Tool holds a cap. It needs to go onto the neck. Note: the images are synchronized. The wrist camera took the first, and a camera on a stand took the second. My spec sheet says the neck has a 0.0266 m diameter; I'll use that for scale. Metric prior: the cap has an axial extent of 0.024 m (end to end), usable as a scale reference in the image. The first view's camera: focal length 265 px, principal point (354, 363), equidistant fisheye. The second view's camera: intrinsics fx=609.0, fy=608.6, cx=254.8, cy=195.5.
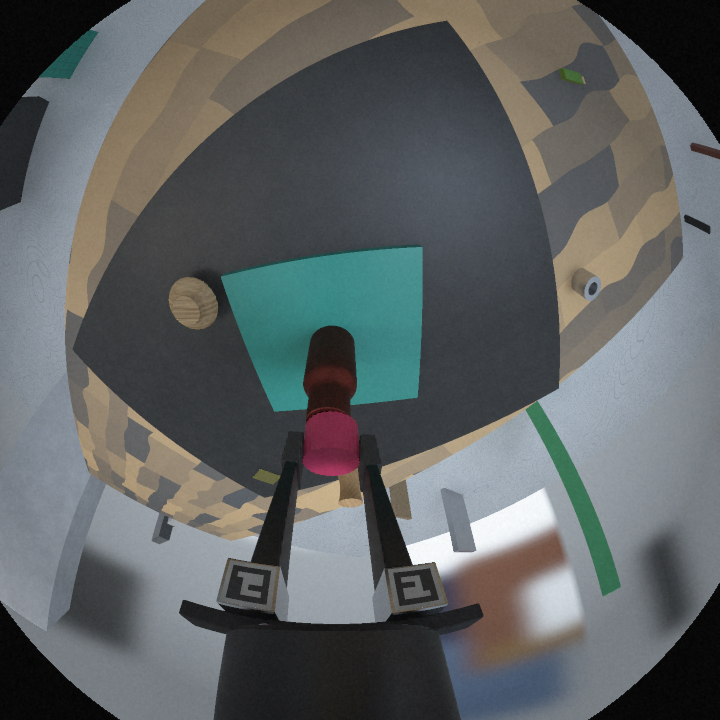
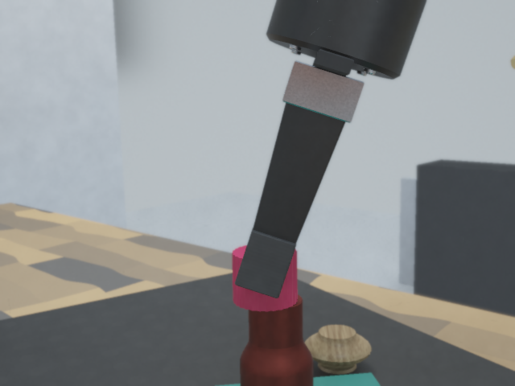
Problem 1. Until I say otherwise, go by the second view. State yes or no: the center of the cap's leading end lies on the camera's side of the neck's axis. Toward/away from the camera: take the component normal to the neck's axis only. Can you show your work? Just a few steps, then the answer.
The second view: leading end at (265, 299), neck at (275, 298)
The first view: leading end at (331, 428), neck at (328, 423)
Let g be the gap along the axis, d the offset away from the second view's camera, and s the offset to the right in the second view
s ≈ -4.8 mm
In the second view it looks -0.4 mm out along the axis: 0.94 g + 0.34 d = -0.4
In the first view it looks 2.1 mm across the axis (right is positive): -1.0 d - 0.06 s = 2.1
Solving: g = 0.2 mm, d = -1.8 mm
=> Yes
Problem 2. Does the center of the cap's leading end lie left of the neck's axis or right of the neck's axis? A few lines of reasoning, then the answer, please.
Leading end at (265, 299), neck at (275, 298)
Gap along the axis ≈ 0.3 mm
Pushed straight on, it lands at (265, 300)
Its miss has a component of 9.9 px left
Scale that way ≈ 2.07 px/mm
Offset = 9.9 / 2.07 = 4.8 mm
=> Left
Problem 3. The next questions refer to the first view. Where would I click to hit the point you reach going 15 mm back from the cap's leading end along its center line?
(331, 449)
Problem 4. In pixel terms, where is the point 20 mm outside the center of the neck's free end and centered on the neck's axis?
(327, 451)
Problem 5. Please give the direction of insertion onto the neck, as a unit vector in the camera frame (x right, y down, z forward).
[-0.04, -0.62, 0.78]
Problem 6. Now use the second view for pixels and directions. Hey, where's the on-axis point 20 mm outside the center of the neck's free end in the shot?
(274, 258)
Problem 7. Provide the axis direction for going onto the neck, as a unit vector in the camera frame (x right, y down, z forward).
[0.02, 0.98, 0.17]
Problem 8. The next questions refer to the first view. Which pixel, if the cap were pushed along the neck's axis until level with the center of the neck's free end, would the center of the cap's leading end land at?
(331, 428)
